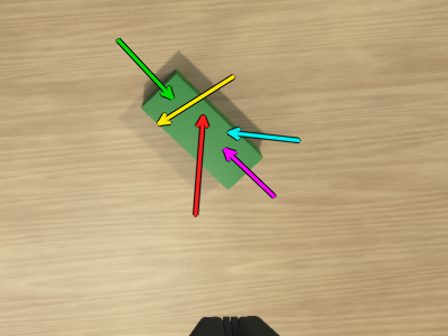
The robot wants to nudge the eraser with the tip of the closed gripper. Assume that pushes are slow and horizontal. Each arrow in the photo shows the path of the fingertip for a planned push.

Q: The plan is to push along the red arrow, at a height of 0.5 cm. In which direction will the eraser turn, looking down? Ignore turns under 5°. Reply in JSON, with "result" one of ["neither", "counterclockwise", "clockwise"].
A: {"result": "counterclockwise"}
